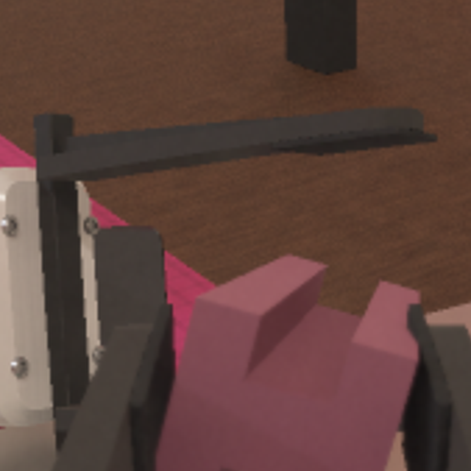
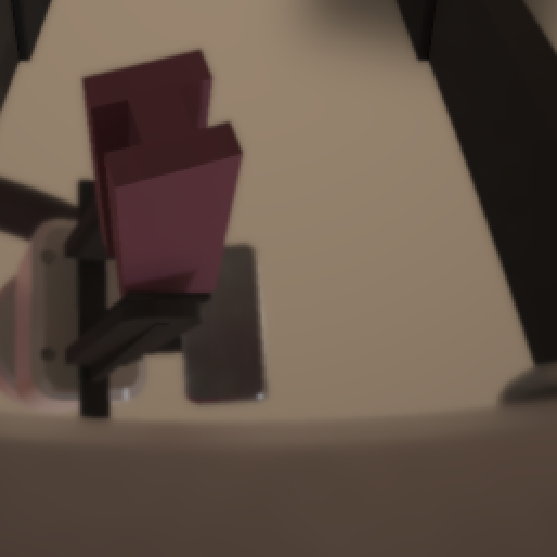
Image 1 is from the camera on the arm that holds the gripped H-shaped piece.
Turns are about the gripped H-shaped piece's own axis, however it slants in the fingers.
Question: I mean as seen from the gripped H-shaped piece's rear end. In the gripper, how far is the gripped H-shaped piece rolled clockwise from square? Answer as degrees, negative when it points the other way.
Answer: 15
